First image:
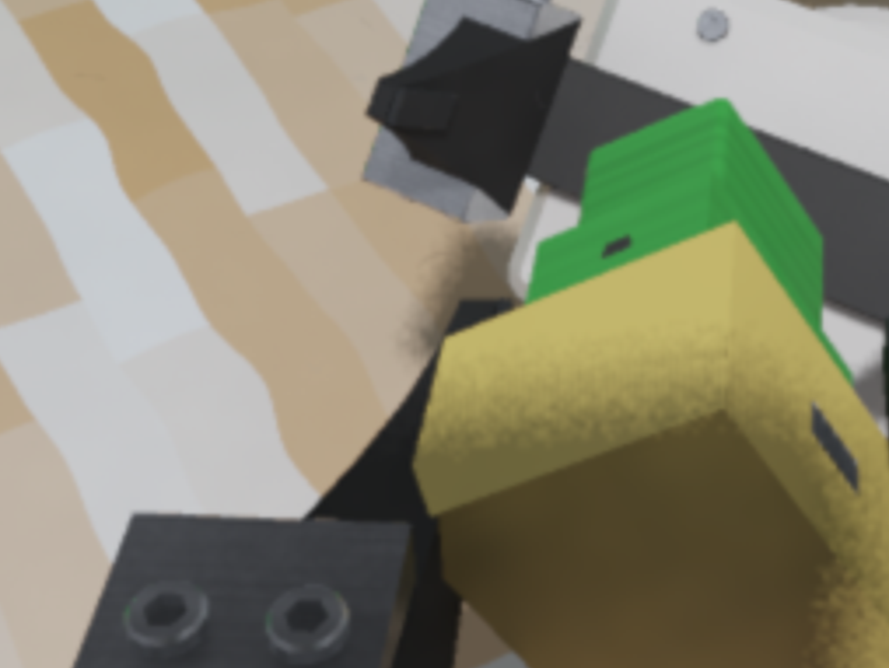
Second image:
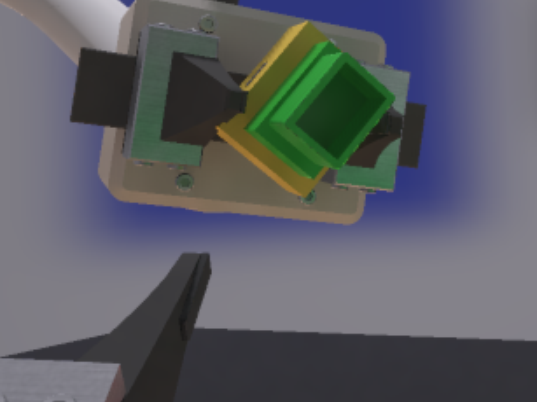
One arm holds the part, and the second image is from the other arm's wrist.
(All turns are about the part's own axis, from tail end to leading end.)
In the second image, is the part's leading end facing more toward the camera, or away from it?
Toward
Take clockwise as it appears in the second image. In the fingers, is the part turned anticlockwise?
No
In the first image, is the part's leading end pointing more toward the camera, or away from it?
Away
